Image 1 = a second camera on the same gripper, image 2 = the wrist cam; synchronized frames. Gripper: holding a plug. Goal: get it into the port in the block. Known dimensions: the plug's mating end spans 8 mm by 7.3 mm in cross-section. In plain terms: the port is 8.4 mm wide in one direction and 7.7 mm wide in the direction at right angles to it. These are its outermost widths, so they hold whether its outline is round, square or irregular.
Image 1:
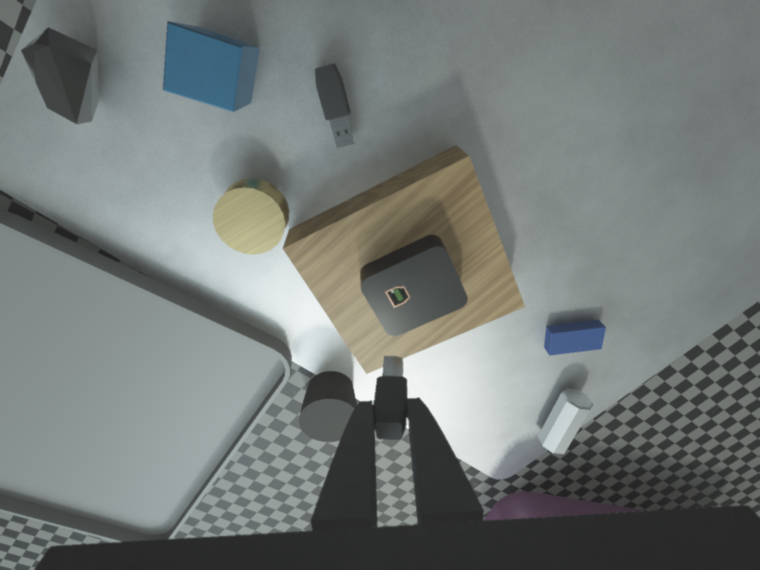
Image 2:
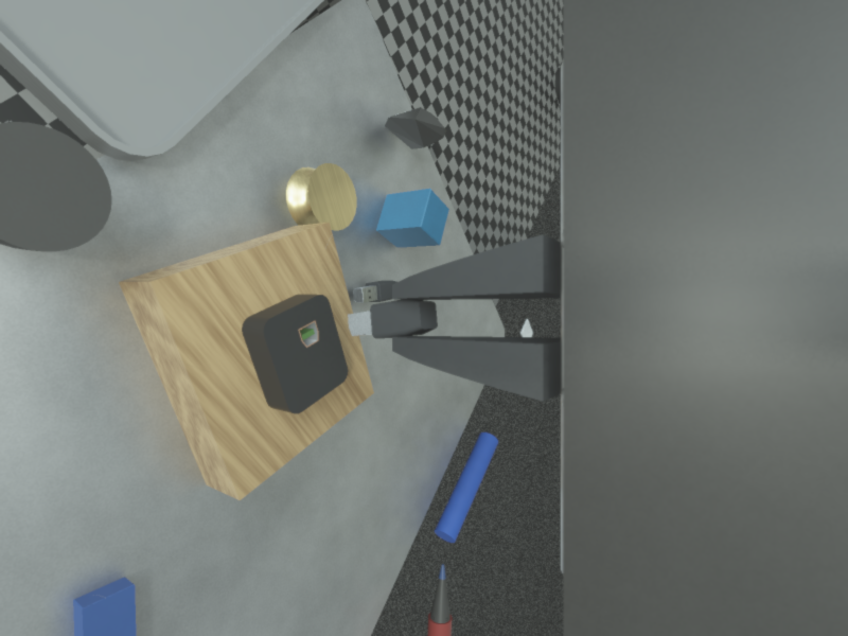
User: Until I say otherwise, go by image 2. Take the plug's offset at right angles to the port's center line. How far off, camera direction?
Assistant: 9.7 mm too close to the camera.
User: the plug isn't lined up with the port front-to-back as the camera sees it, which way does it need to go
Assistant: back, away from the camera
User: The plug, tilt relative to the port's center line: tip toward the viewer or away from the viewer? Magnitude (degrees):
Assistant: Away, 4°
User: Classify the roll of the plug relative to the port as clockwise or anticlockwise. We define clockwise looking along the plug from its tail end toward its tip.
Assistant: Clockwise
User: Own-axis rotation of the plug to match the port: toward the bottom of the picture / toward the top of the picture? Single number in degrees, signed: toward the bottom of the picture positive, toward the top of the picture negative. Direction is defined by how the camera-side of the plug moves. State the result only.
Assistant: 23
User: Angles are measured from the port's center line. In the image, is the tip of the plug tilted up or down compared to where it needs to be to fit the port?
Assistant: down
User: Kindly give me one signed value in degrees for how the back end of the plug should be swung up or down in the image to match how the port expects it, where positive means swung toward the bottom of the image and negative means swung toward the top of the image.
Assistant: +8°
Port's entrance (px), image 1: [398, 295]
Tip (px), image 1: [394, 363]
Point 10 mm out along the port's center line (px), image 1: [400, 307]
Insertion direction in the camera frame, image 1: [-0.07, -0.48, 0.87]
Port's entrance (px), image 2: [309, 334]
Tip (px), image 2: [356, 325]
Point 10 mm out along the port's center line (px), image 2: [326, 336]
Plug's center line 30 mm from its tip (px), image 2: [424, 315]
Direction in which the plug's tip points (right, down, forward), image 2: [-0.78, 0.11, 0.62]
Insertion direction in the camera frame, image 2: [-0.81, -0.04, 0.58]
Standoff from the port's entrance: 34.6 mm
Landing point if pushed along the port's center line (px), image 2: [291, 320]
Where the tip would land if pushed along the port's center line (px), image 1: [386, 314]
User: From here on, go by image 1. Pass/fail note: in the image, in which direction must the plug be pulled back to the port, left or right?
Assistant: Right
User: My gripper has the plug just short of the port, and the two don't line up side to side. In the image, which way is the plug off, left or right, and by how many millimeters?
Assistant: Left, 6.7 mm
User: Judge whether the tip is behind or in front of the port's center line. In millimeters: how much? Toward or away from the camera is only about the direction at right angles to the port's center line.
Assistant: Behind, 8.6 mm
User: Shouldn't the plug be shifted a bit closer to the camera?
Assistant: Yes
